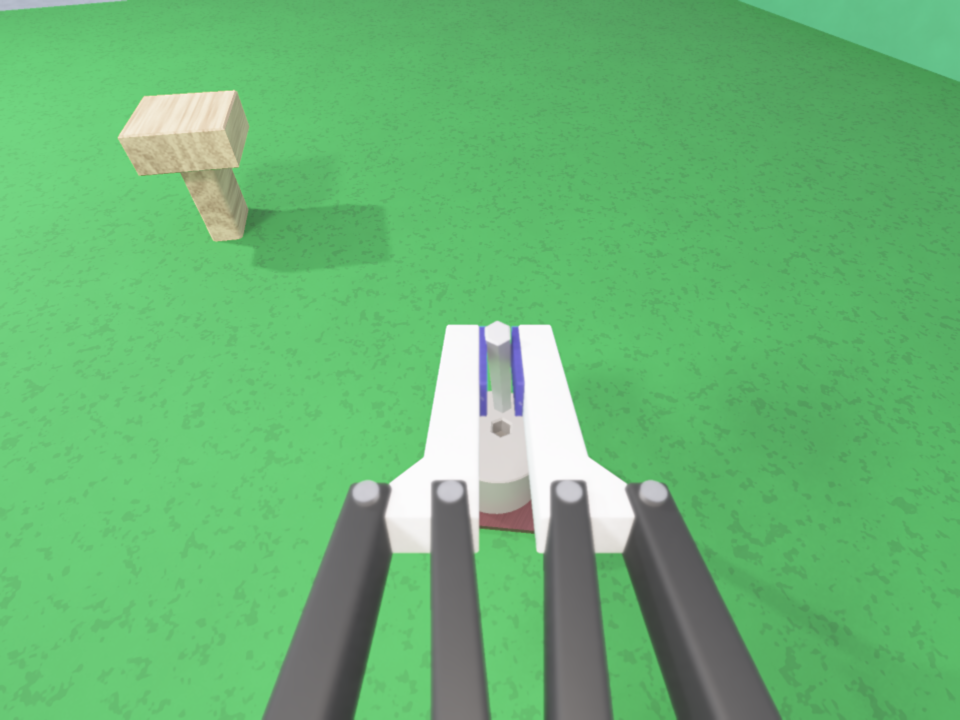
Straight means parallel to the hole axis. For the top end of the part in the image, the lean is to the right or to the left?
left
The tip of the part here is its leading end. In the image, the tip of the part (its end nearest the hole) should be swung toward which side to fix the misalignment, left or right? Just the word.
left
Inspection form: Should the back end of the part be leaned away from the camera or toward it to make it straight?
The back end should be leaned 17° away from the camera.
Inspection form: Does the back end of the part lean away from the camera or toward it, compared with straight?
The back end leans 17° toward the camera.
